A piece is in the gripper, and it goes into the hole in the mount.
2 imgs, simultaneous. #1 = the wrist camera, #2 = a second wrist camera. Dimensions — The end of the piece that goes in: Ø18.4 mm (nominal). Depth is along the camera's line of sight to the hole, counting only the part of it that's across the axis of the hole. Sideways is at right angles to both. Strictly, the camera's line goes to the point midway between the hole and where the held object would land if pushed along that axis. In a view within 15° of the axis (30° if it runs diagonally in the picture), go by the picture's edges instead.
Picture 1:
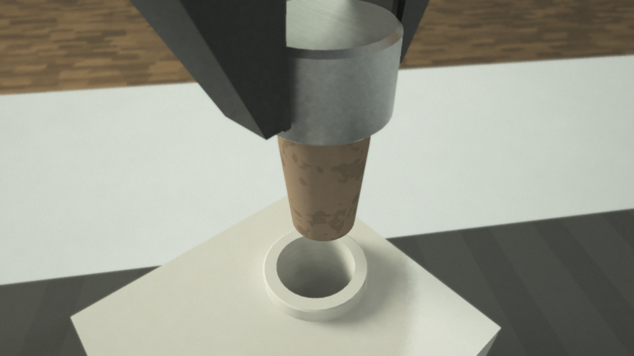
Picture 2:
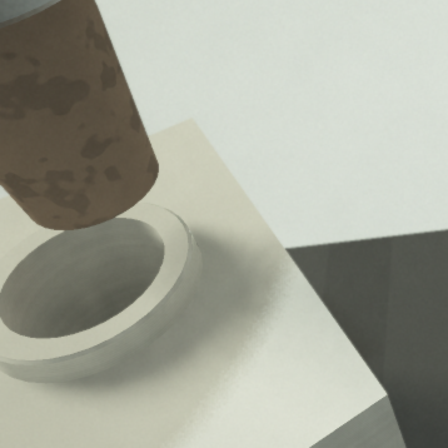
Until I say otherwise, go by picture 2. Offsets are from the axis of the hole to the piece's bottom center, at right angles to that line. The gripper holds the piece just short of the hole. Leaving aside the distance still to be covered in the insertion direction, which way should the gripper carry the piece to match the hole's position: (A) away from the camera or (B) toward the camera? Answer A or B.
B
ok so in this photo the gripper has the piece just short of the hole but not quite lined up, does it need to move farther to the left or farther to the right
farther to the left
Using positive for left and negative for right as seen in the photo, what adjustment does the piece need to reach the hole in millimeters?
+6 mm
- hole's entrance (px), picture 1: (315, 264)
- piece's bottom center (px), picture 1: (323, 217)
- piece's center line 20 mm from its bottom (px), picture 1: (323, 149)
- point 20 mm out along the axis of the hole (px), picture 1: (314, 203)
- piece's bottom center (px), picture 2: (94, 185)
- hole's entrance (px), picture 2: (84, 273)
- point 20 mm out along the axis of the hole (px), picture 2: (3, 158)
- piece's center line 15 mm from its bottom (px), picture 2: (37, 91)
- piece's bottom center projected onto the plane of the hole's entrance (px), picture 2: (124, 232)
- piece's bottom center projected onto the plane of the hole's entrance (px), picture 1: (323, 242)
